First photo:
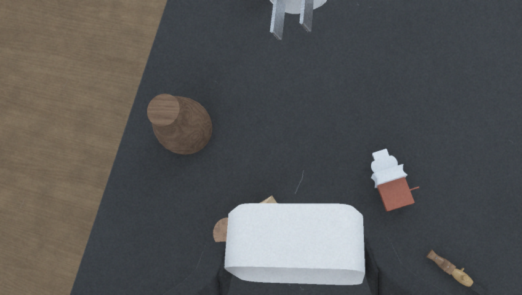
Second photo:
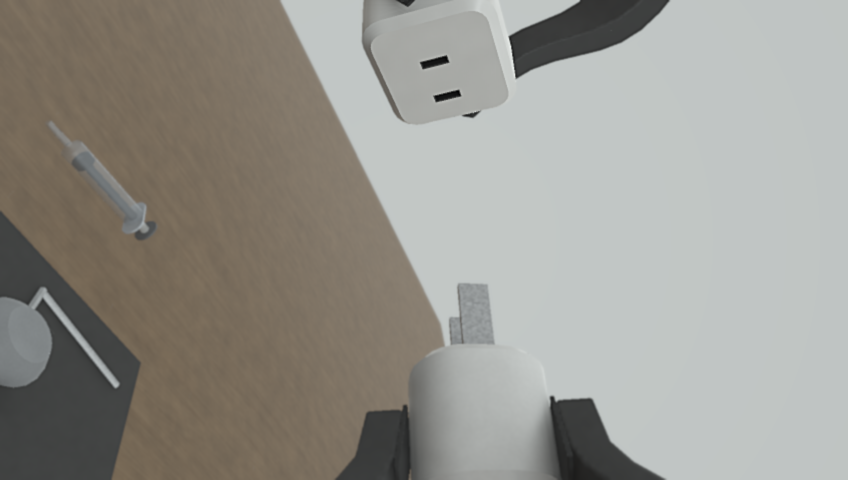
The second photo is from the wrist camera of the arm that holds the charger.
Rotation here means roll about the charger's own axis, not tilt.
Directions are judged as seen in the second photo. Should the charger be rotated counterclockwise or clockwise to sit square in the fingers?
counterclockwise
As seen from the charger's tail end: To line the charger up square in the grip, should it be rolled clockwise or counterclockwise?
counterclockwise
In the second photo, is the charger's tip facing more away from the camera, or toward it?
away
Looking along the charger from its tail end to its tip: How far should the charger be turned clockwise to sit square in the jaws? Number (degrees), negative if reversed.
-12
